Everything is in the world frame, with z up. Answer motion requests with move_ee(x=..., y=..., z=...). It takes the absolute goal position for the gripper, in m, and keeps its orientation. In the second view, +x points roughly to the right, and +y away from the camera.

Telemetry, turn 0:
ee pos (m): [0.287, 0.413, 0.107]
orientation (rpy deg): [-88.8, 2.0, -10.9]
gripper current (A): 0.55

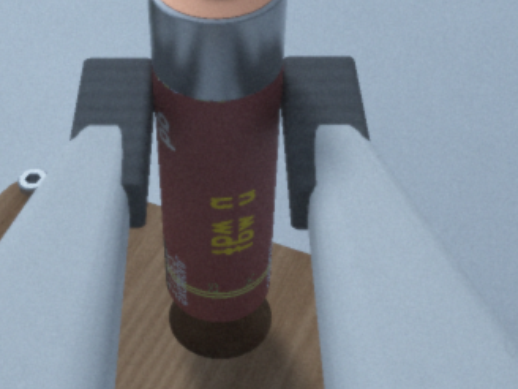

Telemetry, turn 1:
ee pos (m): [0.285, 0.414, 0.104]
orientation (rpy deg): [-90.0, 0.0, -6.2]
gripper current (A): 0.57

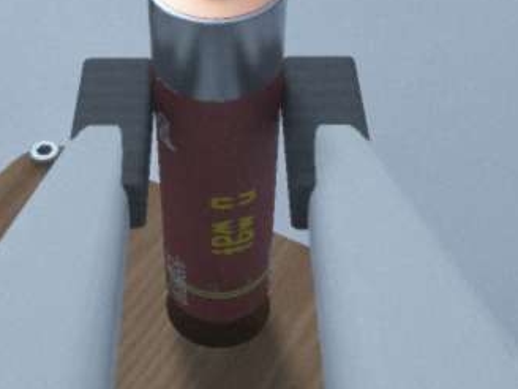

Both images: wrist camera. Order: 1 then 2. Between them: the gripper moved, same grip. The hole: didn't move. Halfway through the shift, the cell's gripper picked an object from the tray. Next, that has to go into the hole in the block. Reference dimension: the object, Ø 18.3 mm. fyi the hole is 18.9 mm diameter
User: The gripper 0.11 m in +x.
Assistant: move_ee(x=0.395, y=0.414, z=0.104)
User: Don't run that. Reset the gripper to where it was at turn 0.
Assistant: move_ee(x=0.287, y=0.413, z=0.107)
